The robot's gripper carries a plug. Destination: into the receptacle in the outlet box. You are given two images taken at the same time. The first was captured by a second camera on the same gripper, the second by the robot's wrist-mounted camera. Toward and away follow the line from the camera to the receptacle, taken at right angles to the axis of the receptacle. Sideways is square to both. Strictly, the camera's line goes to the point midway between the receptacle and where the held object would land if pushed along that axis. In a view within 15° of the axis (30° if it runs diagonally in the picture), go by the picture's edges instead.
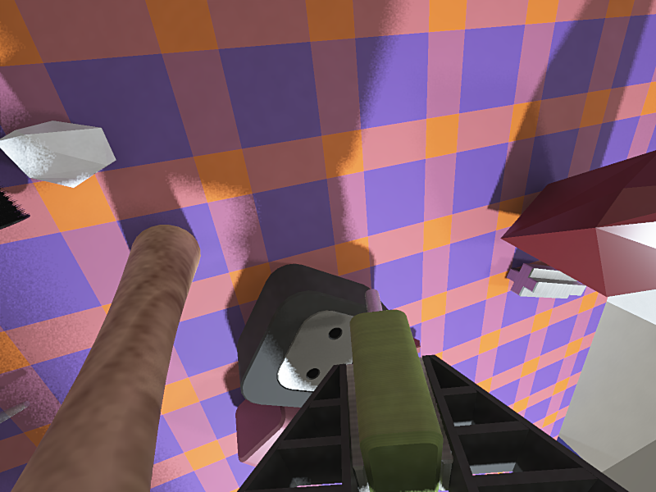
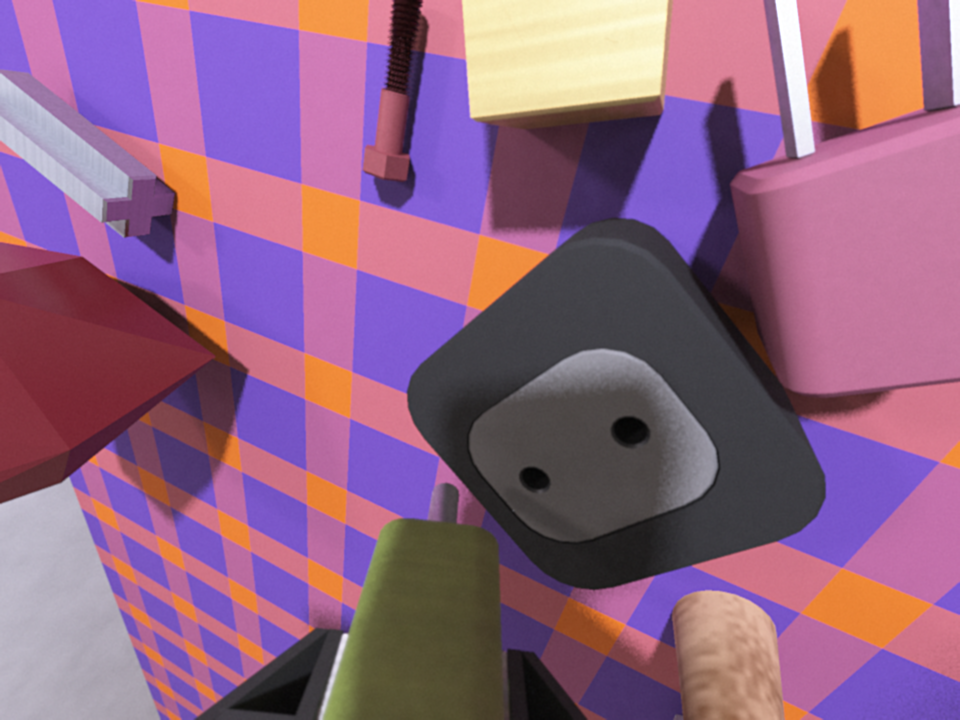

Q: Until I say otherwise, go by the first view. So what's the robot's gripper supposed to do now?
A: Swing the plug's back end 21° right, pivoting on its tip. Roll it 39° clockwise, as seen from its back end. Shift the plug 22.2 mm left and 13.0 mm farther from the camera. Then push it straight in.
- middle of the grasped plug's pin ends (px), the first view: (374, 314)
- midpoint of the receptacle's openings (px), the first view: (324, 354)
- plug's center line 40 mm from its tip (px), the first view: (397, 448)
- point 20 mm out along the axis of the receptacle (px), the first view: (343, 398)
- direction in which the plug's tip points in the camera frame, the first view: [0.00, -0.55, 0.84]
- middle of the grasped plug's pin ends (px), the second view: (440, 536)
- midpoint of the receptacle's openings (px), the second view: (578, 458)
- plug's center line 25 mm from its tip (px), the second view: (418, 695)
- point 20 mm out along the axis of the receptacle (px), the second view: (548, 555)
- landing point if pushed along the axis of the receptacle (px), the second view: (462, 499)
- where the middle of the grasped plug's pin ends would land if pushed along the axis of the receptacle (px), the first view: (362, 299)
